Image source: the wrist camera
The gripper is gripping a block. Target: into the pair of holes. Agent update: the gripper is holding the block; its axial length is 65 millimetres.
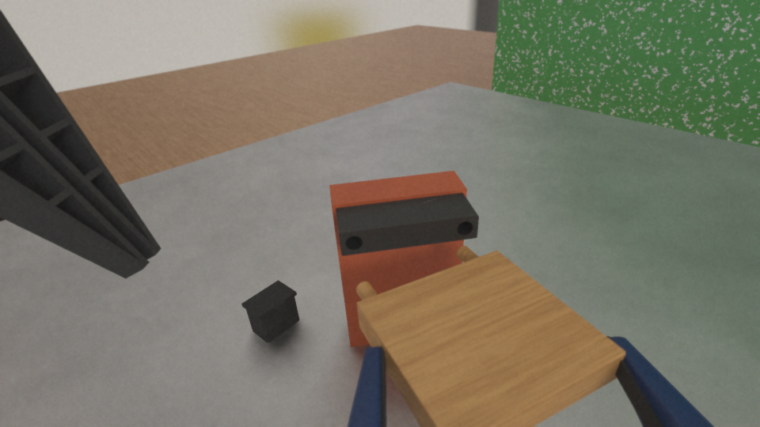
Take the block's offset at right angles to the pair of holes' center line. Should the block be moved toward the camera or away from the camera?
toward the camera
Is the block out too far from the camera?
Yes
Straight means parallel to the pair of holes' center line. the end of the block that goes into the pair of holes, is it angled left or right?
left
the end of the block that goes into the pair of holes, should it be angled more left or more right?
right
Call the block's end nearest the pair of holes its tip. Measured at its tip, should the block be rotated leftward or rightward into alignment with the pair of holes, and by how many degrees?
Rightward, 17°
